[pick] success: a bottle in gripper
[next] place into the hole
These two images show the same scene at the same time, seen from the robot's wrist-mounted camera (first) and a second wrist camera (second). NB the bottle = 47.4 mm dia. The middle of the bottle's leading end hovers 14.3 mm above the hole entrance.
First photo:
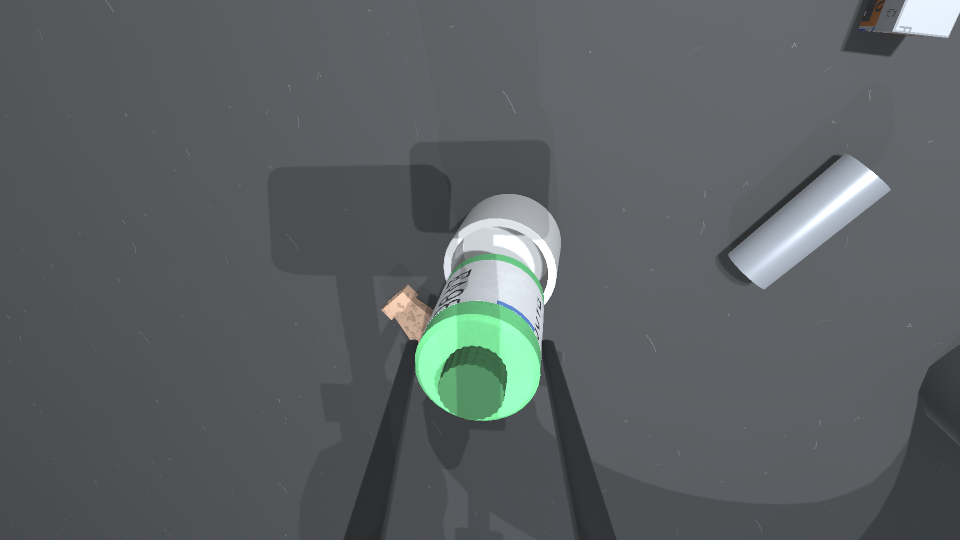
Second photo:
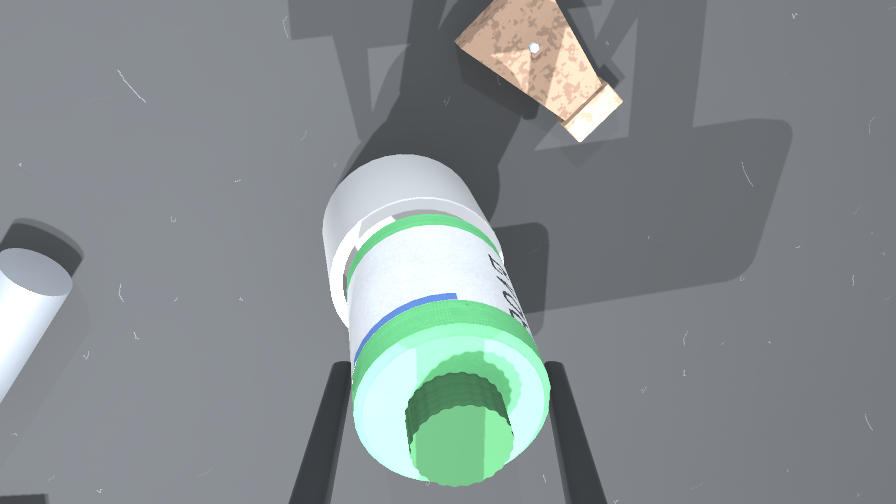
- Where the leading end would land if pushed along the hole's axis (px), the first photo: (499,284)
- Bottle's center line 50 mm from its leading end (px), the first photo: (479,356)
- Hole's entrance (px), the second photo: (419,279)
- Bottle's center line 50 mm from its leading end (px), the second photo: (448,383)
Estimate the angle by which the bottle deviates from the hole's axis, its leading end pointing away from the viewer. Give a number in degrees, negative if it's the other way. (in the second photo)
-1
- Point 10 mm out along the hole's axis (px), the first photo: (495,281)
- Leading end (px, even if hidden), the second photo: (425,281)
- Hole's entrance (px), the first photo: (498,272)
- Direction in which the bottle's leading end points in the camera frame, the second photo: [-0.14, -0.47, 0.87]
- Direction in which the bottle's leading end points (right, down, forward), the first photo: [0.14, -0.40, 0.91]
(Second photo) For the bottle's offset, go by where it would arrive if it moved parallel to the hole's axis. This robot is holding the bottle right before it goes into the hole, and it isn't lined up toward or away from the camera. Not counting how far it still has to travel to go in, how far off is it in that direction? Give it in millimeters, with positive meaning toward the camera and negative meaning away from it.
+6 mm
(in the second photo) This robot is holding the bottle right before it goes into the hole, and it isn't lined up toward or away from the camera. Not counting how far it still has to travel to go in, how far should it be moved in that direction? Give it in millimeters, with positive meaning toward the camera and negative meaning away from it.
-6 mm
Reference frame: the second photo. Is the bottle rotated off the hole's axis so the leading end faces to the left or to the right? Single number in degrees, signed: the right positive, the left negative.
4
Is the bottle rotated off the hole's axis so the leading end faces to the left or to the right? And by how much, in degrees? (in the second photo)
Right, 4 degrees
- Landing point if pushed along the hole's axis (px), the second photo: (417,260)
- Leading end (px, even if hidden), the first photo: (494,298)
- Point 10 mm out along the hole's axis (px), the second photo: (424,294)
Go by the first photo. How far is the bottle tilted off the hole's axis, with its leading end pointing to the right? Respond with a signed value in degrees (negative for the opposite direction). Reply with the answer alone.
-3
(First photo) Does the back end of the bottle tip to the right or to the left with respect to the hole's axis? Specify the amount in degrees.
Right, 3 degrees
